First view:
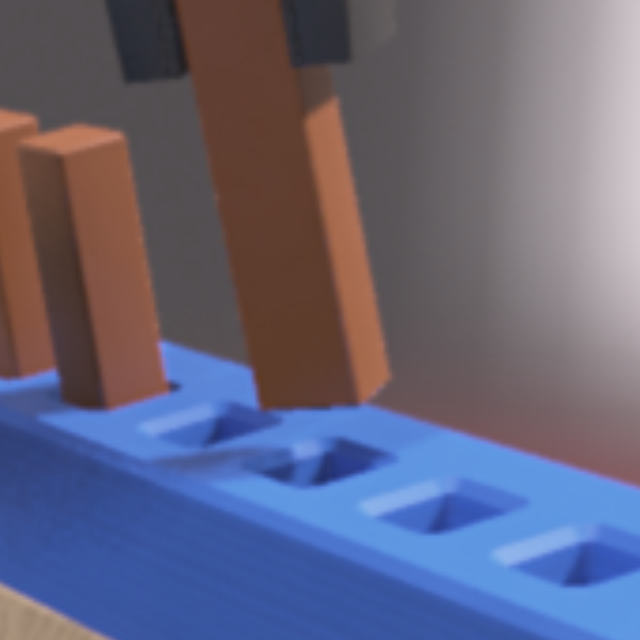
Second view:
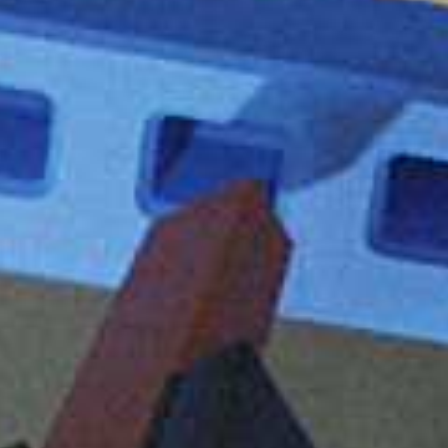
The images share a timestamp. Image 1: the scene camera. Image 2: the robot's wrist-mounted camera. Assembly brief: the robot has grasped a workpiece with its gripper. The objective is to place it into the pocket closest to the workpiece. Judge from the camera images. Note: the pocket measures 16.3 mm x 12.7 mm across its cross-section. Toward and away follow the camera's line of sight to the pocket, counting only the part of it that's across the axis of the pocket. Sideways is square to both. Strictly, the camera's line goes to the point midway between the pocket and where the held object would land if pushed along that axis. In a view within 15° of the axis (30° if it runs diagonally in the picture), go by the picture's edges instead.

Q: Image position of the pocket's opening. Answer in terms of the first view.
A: (318, 462)

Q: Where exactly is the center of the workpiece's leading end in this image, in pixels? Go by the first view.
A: (324, 397)

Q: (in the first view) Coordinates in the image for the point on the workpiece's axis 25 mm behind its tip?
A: (290, 222)

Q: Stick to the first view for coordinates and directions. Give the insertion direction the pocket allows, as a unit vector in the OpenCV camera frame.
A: [0.21, 0.95, 0.23]

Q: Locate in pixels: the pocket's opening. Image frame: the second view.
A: (215, 173)

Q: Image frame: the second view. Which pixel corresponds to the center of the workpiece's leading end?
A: (222, 234)

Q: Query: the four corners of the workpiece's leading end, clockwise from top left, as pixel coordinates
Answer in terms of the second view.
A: (153, 223), (251, 176), (291, 245), (194, 291)

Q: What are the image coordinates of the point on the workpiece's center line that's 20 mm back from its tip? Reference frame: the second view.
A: (191, 317)

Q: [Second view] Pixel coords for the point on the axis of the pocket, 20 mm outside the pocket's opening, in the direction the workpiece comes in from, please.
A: (182, 252)

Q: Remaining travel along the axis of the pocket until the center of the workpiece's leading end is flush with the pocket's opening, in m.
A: 0.0076 m

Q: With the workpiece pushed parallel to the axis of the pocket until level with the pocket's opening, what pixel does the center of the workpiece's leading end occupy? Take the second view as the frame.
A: (233, 205)

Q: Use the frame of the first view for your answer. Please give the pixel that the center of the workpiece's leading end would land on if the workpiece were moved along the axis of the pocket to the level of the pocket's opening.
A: (333, 450)

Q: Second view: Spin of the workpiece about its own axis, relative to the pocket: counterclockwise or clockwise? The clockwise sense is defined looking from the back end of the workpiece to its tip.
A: Counterclockwise

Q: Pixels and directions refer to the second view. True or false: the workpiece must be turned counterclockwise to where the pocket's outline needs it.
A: False

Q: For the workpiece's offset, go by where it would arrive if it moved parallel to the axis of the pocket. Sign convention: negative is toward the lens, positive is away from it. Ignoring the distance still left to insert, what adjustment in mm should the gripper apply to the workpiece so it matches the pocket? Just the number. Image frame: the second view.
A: -3.4

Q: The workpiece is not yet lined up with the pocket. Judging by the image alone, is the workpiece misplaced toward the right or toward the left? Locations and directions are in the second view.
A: Toward the right

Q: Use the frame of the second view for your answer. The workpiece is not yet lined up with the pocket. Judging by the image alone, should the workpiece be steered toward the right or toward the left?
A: Toward the left

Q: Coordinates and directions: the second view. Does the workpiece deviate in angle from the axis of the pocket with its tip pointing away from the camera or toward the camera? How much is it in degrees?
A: 2.1° away

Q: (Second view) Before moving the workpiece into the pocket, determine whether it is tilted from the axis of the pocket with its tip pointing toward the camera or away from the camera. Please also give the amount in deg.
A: 2.1° away
